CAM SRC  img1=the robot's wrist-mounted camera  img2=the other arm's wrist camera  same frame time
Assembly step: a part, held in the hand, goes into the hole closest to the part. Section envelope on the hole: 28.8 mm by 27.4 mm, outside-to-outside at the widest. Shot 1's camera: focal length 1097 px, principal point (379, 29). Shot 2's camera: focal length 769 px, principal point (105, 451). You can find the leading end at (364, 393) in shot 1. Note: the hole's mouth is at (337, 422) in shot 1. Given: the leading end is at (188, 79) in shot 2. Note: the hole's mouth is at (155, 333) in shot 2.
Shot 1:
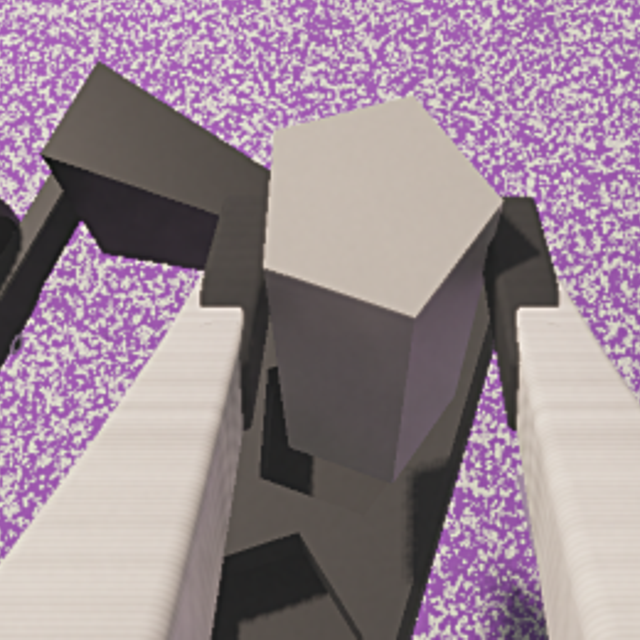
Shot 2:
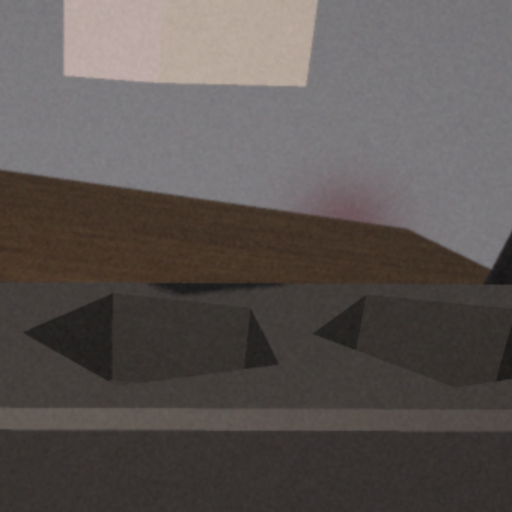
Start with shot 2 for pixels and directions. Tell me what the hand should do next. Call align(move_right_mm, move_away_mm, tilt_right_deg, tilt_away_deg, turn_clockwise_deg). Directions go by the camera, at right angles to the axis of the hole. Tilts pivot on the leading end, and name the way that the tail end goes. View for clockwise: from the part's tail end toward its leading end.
align(-2.2, -6.2, -1, -2, 0)
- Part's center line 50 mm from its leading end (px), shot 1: (371, 242)
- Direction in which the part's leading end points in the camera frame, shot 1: [-0.03, 0.59, 0.81]
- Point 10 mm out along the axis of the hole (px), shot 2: (159, 244)
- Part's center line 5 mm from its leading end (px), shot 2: (192, 24)
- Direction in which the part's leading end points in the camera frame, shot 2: [-0.03, 0.89, 0.46]
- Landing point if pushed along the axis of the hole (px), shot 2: (175, 315)
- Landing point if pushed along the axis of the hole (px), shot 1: (366, 450)

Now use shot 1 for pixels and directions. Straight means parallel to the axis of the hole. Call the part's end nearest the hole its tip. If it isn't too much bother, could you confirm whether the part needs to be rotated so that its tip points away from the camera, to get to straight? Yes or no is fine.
No

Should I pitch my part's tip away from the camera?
No.

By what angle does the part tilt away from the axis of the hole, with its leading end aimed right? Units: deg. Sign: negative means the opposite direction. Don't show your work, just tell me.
-1

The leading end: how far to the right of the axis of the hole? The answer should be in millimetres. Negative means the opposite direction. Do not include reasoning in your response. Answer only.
4.4

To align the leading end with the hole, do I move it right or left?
Left
